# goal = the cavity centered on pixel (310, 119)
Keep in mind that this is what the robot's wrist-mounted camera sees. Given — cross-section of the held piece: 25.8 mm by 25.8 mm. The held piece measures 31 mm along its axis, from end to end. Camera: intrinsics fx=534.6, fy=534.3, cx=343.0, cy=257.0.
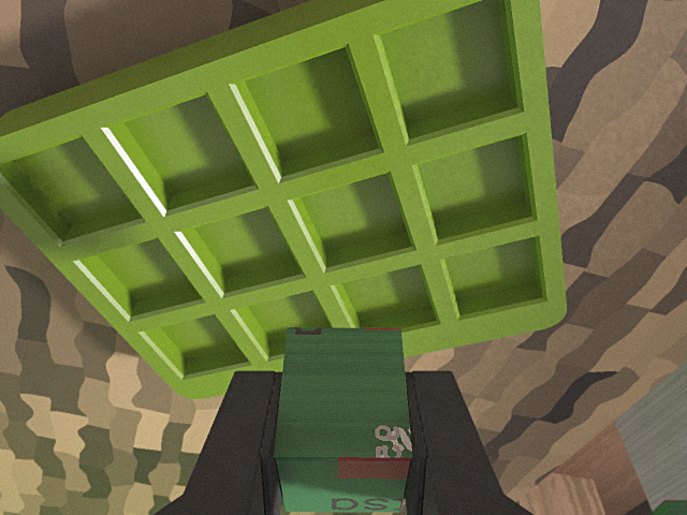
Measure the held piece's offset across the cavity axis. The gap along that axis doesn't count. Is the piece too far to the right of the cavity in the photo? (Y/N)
Y
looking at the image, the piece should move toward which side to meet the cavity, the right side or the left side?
the left side
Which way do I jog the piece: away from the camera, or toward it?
toward
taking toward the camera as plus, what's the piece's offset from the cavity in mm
-41.1 mm
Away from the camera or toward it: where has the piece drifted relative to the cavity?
Away from it
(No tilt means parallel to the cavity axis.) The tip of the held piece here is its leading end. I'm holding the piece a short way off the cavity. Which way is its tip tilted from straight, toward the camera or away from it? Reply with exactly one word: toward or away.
toward
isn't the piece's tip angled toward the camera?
yes
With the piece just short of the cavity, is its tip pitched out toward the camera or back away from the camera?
Out toward the camera
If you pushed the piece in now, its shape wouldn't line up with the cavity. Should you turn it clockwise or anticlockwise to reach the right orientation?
Turn it anticlockwise.
